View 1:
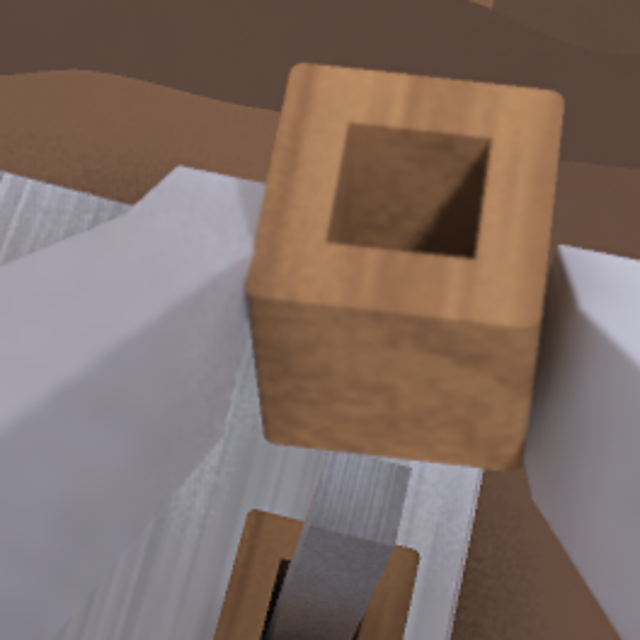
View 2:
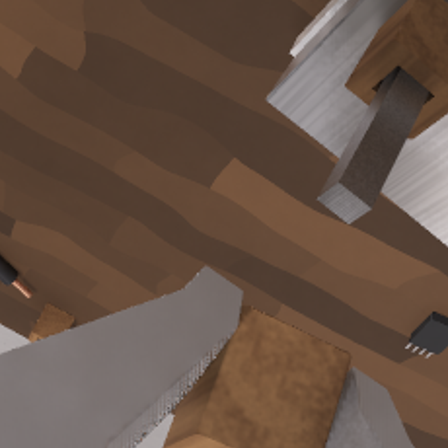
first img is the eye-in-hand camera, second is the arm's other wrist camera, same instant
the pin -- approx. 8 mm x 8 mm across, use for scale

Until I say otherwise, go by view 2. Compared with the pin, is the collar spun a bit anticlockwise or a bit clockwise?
anticlockwise
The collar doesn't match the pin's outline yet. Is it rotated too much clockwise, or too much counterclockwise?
It's rotated too much counterclockwise.
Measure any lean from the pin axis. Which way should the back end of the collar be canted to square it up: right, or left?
It should be canted left.
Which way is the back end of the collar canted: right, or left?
It's canted right.
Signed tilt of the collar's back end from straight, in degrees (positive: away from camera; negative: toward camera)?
+4.2°
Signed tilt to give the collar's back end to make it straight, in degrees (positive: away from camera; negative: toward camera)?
-4.2°
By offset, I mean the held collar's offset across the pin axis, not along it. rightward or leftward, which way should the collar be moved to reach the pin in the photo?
leftward
